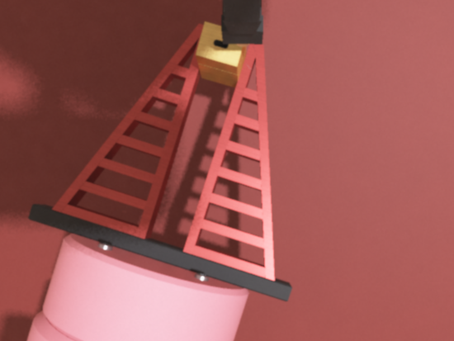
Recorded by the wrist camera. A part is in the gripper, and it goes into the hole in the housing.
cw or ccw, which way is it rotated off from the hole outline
ccw
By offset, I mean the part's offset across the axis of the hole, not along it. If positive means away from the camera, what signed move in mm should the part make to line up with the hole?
+2.2 mm
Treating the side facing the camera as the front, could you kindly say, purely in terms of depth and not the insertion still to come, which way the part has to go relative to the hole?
Toward the back
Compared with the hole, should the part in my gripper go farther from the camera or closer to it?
It should go farther from the camera.
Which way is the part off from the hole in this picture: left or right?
right
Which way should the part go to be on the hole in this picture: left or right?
left
